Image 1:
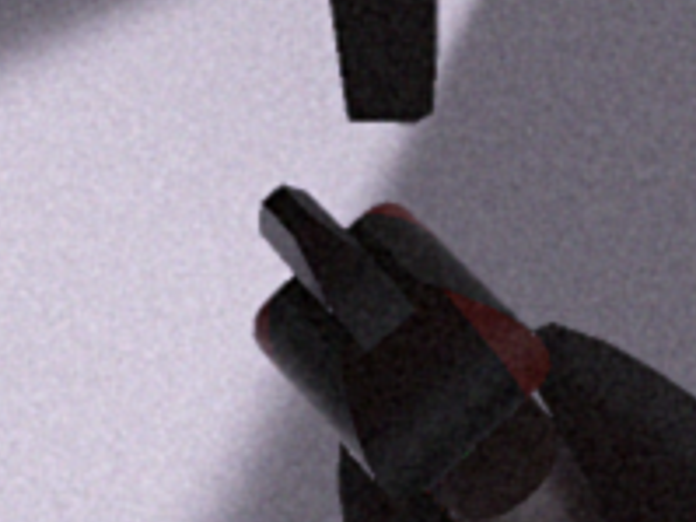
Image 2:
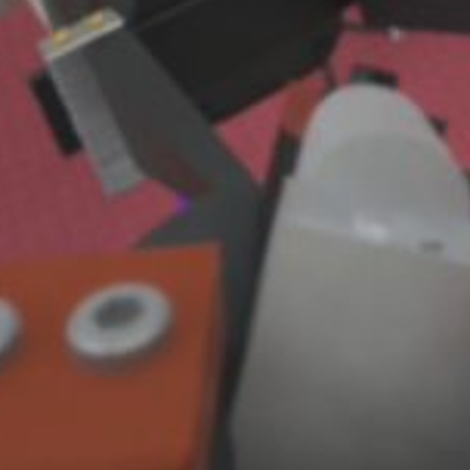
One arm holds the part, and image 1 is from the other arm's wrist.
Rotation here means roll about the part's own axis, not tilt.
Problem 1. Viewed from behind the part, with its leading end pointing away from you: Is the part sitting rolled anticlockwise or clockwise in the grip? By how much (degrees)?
clockwise, 17.6°

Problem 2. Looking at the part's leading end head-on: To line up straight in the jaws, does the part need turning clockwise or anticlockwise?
clockwise

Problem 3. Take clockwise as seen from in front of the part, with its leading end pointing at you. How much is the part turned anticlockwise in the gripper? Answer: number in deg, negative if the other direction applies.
17.6

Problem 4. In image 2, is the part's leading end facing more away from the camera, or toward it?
away

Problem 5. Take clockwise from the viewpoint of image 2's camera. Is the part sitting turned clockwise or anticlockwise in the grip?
clockwise
